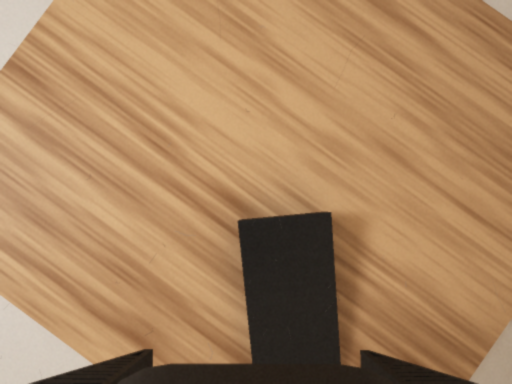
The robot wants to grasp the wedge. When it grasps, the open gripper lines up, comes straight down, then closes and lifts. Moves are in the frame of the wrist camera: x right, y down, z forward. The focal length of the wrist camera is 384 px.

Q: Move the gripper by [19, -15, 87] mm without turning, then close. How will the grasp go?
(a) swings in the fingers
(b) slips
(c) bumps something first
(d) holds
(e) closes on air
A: d

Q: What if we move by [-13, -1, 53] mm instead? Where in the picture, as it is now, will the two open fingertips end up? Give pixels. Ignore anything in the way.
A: [155, 316] and [309, 317]

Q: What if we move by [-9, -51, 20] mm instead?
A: [144, 230] and [327, 230]

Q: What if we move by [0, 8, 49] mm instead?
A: [177, 335] and [335, 335]

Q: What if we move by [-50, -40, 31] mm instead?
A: [66, 249] and [238, 250]

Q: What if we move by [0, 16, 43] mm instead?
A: [175, 356] and [337, 357]

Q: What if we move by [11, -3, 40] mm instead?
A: [195, 321] and [359, 322]

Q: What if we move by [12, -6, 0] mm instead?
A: [183, 347] and [390, 348]
